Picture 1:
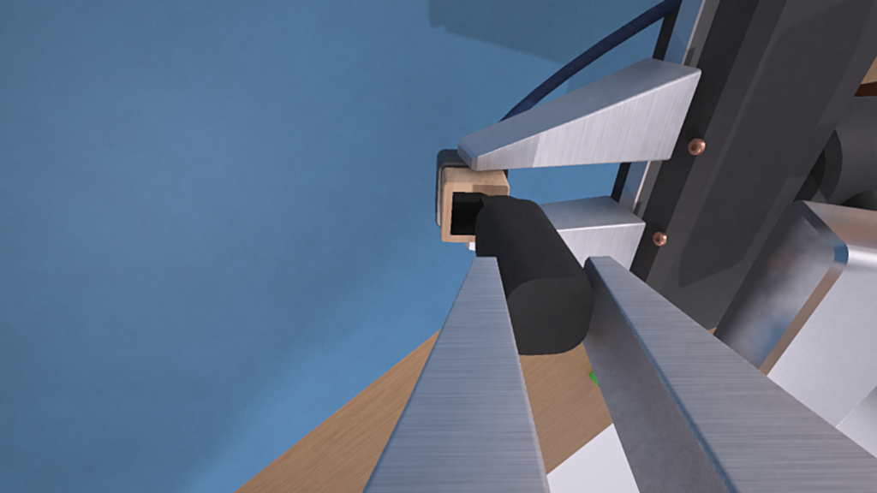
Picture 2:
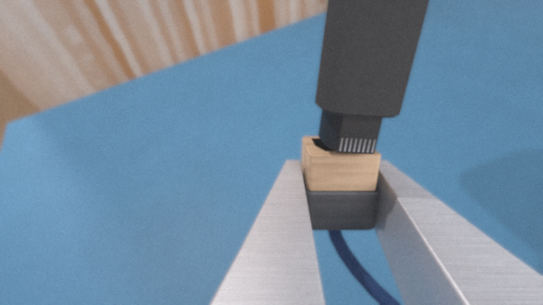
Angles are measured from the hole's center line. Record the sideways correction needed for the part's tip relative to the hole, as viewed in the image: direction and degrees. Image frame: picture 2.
Right, 4°

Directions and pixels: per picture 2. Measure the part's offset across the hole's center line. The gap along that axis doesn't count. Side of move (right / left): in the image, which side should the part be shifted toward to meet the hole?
Left

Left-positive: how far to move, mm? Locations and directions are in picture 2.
3 mm

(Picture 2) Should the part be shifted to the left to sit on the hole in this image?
Yes

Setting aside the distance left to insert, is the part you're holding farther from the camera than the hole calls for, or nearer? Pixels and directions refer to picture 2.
Nearer
